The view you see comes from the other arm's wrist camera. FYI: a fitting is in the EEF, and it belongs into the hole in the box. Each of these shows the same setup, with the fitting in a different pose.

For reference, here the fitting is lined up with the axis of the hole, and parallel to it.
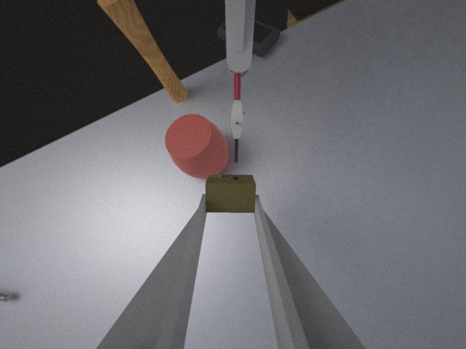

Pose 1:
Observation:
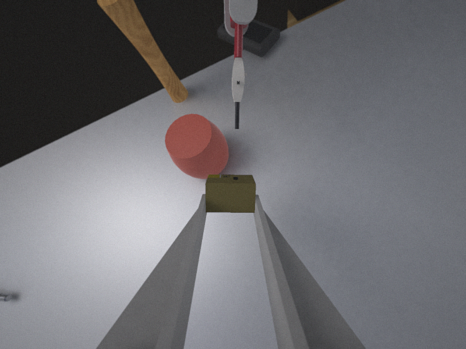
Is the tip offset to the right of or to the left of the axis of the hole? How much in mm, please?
right, 0.1 mm
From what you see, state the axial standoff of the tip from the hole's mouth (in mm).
26.8 mm

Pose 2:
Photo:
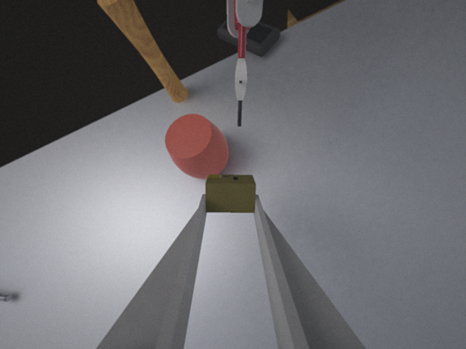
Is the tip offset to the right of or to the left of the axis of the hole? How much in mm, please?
right, 1.3 mm
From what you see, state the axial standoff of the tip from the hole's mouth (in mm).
27.8 mm

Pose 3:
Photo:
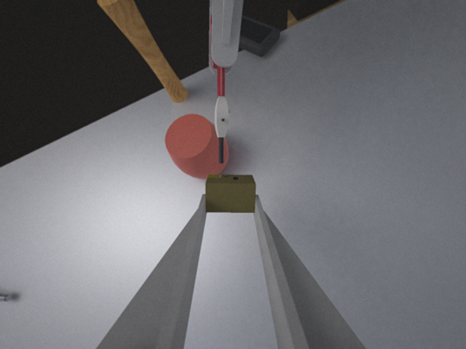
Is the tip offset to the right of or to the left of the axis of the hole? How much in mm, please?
left, 7.6 mm
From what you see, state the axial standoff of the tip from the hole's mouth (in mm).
10.5 mm
